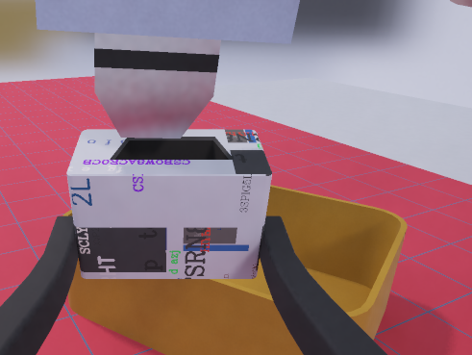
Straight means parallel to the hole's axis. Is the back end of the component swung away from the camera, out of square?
Yes
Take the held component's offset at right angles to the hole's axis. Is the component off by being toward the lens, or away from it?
Toward the lens, 3.3 mm.
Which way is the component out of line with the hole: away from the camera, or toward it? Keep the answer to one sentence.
It is out of line toward the camera.
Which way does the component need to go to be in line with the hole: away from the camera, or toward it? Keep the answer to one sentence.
It needs to go away from the camera.
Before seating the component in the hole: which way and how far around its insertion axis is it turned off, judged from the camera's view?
counterclockwise 9°
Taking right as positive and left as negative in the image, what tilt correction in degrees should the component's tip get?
5°
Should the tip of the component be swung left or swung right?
It should be swung right.
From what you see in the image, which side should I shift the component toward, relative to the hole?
The right
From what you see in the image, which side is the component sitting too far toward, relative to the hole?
The left
